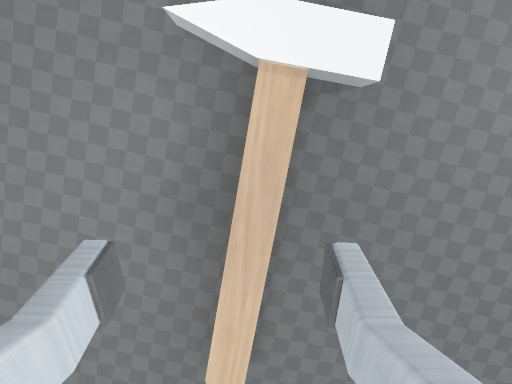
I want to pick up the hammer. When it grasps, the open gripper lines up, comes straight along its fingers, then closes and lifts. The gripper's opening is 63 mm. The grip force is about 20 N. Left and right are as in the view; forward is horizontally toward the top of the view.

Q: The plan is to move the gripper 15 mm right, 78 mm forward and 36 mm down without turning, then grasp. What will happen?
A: The fingers miss it, and close on air.

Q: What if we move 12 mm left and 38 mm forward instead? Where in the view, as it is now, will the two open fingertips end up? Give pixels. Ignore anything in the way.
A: (66, 144) and (285, 146)

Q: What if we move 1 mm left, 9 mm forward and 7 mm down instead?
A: (124, 229) and (315, 231)
